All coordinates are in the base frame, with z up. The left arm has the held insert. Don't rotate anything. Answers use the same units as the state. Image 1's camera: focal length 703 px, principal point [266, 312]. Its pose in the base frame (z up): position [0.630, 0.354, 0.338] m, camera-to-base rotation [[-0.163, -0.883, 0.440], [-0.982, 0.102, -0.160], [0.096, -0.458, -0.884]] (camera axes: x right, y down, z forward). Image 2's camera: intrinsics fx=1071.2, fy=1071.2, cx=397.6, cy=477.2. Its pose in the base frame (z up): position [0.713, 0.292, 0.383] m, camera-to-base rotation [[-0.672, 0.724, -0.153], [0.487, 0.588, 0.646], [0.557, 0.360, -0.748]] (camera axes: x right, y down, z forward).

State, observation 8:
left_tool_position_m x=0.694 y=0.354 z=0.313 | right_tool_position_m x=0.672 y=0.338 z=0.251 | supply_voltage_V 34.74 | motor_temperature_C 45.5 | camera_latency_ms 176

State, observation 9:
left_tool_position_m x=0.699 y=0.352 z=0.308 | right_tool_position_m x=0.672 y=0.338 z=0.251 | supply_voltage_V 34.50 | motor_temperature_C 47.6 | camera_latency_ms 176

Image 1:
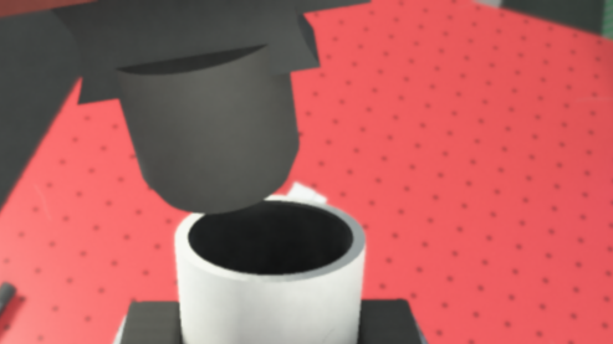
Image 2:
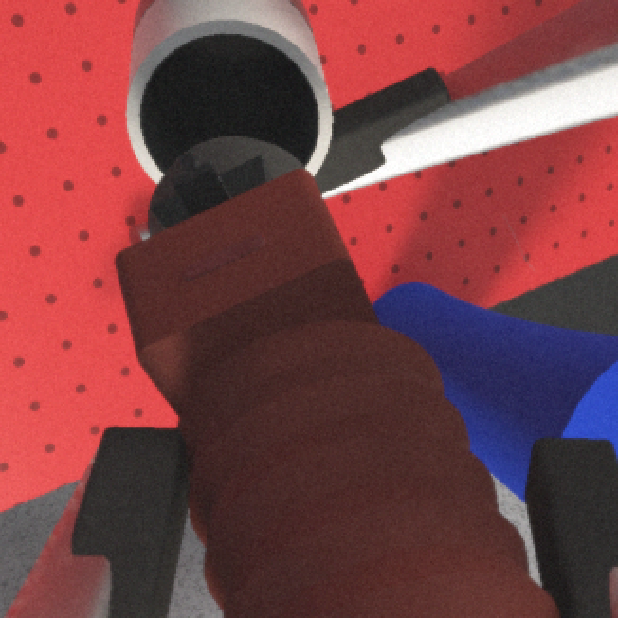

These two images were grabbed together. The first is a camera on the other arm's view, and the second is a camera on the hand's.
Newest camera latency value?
176 ms
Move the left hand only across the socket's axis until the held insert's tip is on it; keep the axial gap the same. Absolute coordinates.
x=0.695 y=0.347 z=0.310
